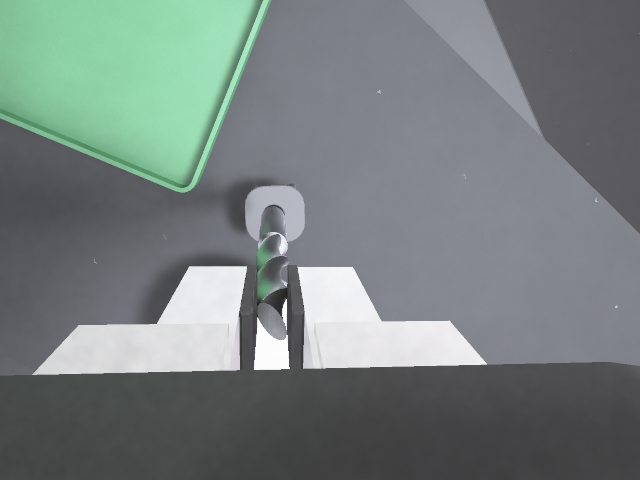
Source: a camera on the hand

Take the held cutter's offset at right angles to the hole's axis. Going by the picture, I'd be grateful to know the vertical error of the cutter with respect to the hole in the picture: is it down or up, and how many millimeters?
Up, 7.3 mm
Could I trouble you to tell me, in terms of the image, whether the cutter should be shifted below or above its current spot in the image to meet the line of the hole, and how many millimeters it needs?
Below, 7.3 mm
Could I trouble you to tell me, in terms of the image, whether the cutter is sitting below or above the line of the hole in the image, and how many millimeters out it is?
Above, 7.3 mm
